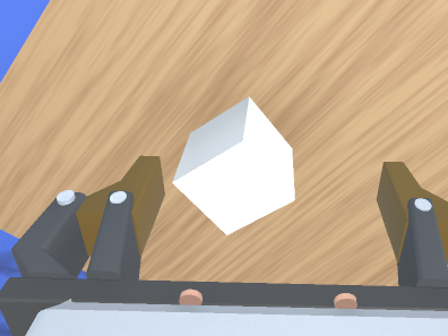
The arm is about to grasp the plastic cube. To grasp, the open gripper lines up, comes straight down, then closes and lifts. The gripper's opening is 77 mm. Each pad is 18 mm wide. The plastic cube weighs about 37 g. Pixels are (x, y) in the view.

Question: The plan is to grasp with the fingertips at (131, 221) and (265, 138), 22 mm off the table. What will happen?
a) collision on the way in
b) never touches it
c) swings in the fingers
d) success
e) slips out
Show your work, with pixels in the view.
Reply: Way in: clear.
The fingers overlap it by 12 mm from their tips.
Width at the pads: 34 mm
Once gripped, the pads press on it head-on.
Weight: about 37 g
Center of mass: (238, 163), 6 mm horizontally from the middle of where it's gripped
The pads can hold that.
Answer: d
